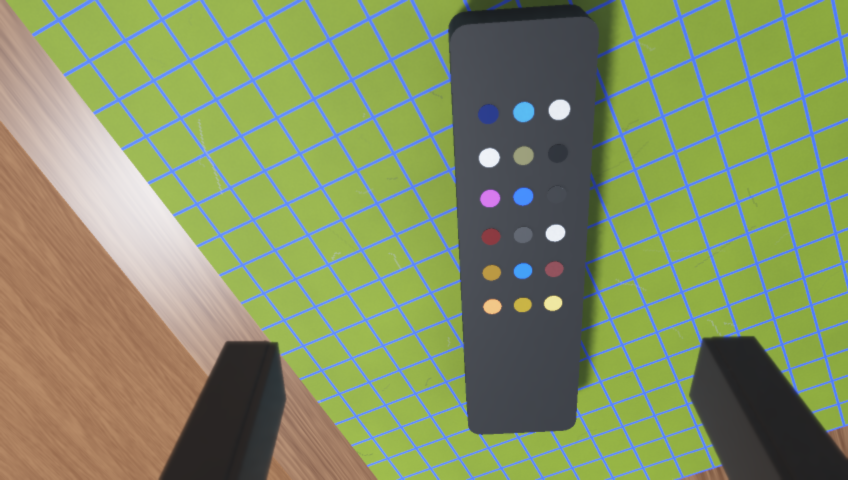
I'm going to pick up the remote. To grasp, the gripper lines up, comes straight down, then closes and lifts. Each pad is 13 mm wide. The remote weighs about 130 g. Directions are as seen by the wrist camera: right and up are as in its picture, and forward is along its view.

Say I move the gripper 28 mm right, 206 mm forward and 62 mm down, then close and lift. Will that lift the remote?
No.
